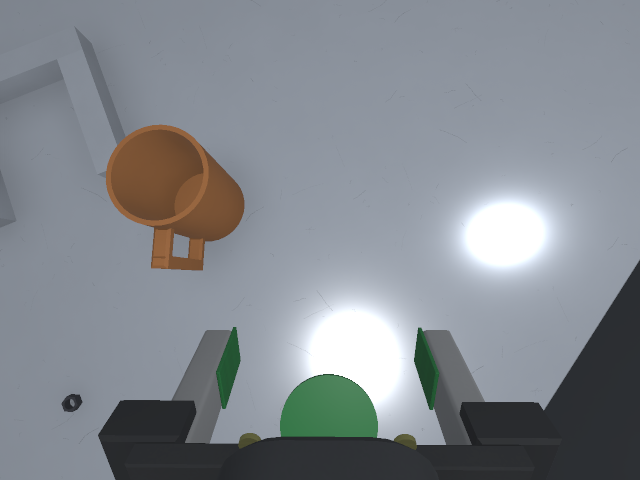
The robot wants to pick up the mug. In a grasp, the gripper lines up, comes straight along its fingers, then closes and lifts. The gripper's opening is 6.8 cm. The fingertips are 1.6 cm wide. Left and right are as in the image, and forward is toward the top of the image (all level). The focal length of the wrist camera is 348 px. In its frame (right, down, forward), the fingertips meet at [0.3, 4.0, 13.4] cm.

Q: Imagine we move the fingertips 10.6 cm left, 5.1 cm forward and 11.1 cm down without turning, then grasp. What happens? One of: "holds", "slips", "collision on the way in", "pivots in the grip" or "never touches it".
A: holds

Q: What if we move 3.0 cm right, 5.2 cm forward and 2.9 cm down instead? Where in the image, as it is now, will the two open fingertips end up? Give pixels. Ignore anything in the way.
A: [319, 222] and [460, 222]

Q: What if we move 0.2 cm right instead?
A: [245, 343] and [422, 344]
